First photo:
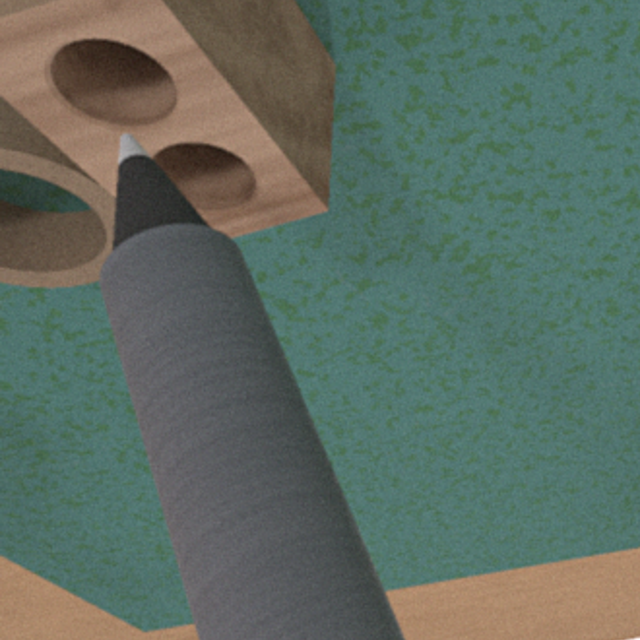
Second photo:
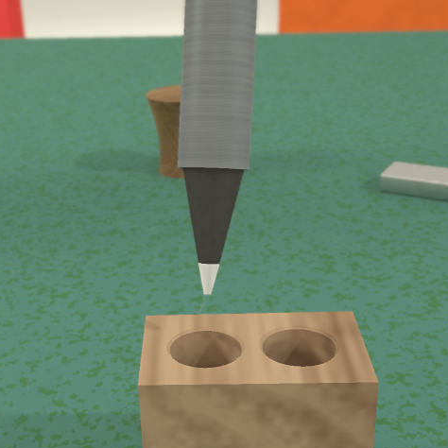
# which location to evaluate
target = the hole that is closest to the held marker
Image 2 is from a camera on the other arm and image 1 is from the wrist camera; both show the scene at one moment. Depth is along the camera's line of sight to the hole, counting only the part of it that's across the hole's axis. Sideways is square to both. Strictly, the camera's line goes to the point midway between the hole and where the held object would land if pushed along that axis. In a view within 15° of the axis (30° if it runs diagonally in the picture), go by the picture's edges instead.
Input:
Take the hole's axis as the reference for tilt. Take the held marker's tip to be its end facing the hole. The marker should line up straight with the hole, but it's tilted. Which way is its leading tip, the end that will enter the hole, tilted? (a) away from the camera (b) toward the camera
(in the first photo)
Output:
a
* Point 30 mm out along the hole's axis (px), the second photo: (201, 218)
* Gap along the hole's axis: 11.0 mm
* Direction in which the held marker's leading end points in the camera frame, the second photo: [-0.04, 1.00, 0.08]
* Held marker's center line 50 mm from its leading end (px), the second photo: (218, 57)
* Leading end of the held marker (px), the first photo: (127, 138)
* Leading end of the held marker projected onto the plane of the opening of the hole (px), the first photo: (141, 84)
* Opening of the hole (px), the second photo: (205, 346)
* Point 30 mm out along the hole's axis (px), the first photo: (67, 250)
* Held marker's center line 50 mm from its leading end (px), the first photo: (229, 428)
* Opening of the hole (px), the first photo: (115, 87)
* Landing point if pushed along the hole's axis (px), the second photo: (208, 338)
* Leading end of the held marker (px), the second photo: (207, 294)

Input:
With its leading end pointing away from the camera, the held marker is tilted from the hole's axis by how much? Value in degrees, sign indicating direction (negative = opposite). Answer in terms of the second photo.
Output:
-20.9

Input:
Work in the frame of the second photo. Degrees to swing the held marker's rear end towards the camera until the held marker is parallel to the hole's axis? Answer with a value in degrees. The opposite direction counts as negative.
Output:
20.9

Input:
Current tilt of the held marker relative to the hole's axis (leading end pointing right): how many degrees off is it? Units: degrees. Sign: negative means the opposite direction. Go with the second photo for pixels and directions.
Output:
-4.3

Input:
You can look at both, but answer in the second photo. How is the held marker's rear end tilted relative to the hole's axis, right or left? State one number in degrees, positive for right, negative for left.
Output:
4.3
